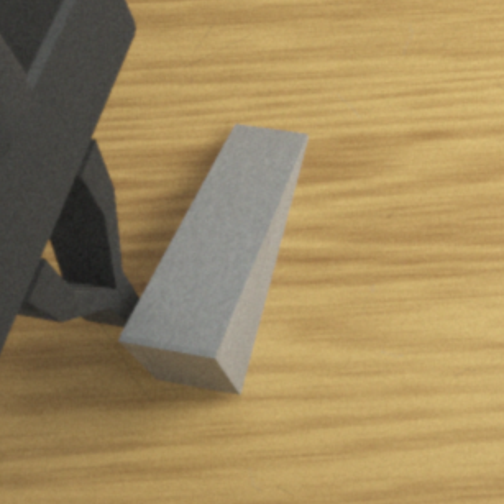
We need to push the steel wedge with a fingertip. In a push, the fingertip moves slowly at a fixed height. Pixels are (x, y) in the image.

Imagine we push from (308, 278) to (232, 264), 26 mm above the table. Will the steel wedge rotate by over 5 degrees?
No.
